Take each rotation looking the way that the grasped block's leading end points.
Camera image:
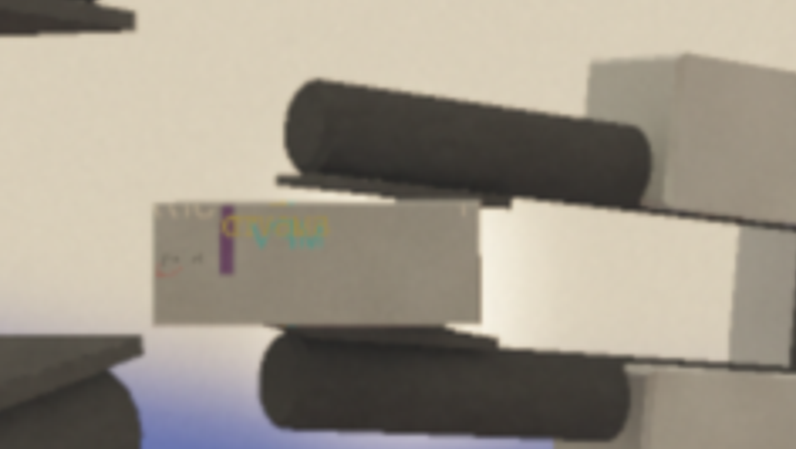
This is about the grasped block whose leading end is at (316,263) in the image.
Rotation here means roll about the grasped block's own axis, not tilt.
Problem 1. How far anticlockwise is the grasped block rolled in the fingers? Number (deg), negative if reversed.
-6
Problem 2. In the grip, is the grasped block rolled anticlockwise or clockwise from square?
Clockwise
